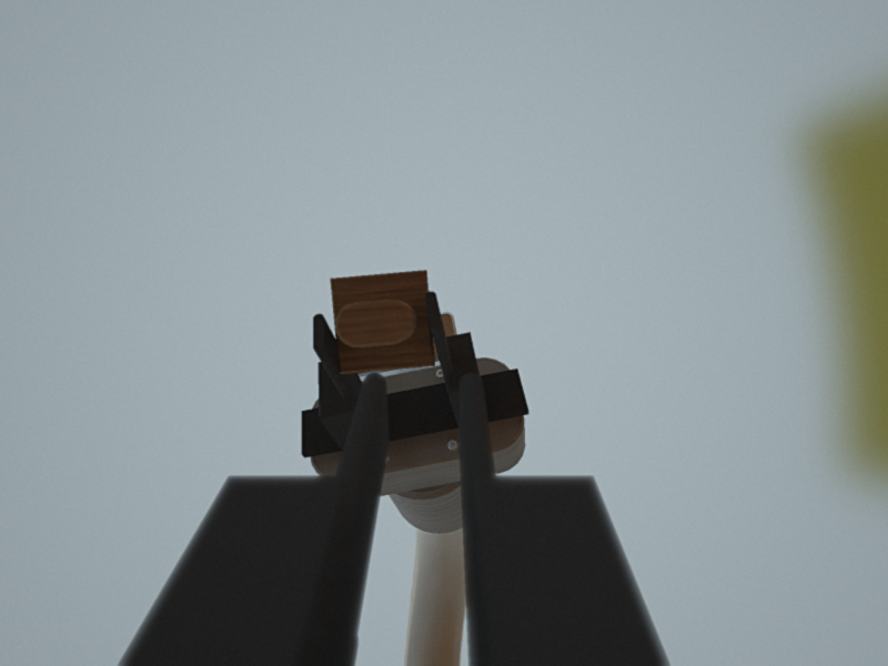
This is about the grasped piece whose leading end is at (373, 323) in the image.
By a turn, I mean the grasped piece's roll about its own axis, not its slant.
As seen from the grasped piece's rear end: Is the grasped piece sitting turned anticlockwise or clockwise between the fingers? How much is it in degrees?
6° anticlockwise
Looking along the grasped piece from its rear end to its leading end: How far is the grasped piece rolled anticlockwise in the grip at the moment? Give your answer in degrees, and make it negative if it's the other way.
6
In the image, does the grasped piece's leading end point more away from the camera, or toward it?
Toward
